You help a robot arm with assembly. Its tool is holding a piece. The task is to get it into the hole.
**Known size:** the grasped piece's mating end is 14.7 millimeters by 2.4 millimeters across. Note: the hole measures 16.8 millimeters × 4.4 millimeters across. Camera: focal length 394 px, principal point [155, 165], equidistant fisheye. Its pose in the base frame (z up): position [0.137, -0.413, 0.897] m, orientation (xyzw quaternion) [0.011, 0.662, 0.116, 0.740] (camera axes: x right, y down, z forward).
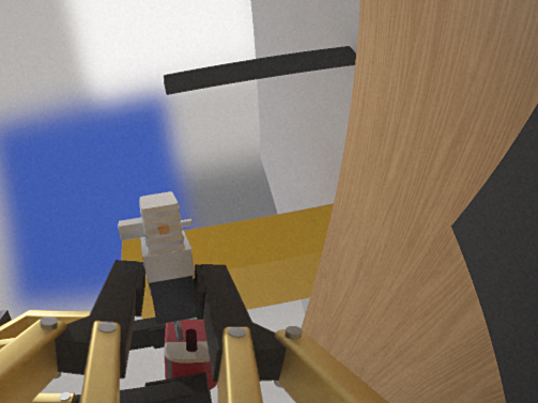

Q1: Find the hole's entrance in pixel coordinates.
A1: [191, 339]
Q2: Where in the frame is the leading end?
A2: [178, 331]
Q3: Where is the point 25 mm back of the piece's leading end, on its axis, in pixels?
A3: [169, 275]
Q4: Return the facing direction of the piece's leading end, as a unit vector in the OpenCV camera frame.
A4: [0.15, 0.98, 0.16]
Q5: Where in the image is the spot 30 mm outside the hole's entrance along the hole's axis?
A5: [191, 272]
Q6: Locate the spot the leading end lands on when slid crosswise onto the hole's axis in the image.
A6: [191, 331]
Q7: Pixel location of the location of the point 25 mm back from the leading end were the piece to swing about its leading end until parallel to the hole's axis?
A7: [177, 274]
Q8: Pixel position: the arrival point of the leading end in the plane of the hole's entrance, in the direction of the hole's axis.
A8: [178, 339]
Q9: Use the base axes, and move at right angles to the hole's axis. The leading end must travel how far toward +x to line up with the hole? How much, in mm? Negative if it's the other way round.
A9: 0
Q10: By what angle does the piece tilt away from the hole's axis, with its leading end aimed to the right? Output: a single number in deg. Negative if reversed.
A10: +6
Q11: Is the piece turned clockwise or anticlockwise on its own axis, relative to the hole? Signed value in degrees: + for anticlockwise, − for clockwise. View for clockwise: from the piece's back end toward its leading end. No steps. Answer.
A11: +7
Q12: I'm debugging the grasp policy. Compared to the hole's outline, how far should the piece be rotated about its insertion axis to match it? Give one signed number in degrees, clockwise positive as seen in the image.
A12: 7°
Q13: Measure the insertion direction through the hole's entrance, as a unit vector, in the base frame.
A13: [0.00, 0.99, 0.15]
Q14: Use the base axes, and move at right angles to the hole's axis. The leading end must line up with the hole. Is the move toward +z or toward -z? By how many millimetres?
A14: -z, 5 mm
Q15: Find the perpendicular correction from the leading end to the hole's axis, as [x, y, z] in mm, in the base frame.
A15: [-0.5, 0.8, -5.0]
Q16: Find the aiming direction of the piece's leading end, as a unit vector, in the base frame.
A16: [0.02, 1.00, 0.04]
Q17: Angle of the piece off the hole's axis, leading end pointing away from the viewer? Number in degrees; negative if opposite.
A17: +1
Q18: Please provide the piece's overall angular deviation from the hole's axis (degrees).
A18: 7 degrees
